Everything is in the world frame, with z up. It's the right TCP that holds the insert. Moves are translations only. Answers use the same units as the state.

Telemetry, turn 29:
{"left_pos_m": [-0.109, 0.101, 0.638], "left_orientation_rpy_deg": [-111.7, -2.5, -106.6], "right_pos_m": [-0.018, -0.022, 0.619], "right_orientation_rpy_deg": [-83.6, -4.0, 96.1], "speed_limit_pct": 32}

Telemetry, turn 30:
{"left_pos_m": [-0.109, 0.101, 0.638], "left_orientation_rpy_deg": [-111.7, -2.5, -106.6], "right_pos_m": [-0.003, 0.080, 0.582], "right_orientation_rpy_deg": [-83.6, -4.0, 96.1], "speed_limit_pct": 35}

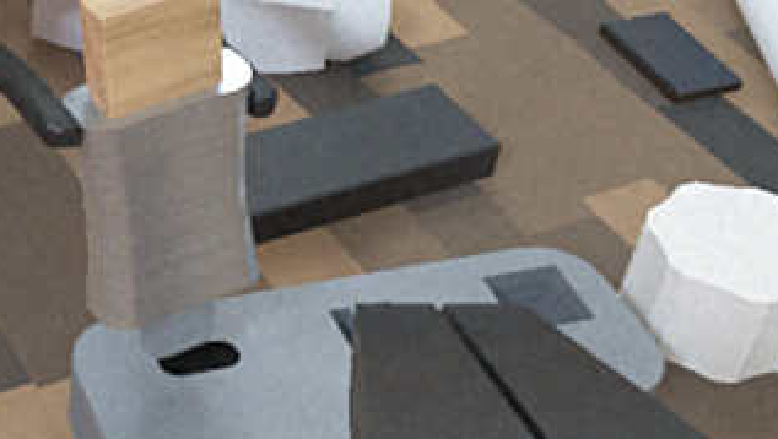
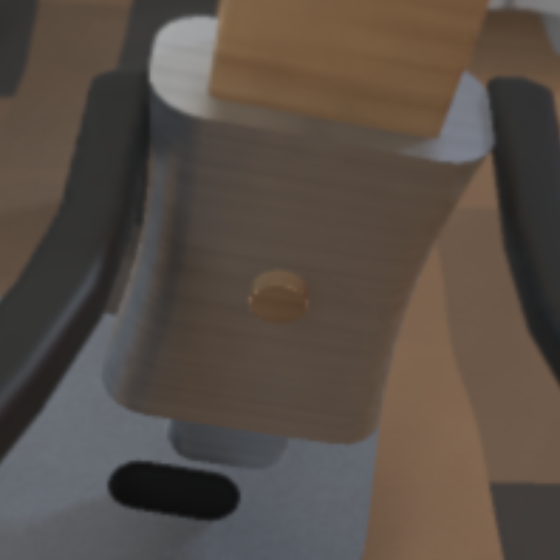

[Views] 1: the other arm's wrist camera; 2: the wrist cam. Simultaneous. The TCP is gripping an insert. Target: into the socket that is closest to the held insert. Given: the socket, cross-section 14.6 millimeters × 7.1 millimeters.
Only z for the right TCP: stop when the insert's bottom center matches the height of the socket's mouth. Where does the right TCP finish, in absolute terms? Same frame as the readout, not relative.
[-0.003, 0.080, 0.576]
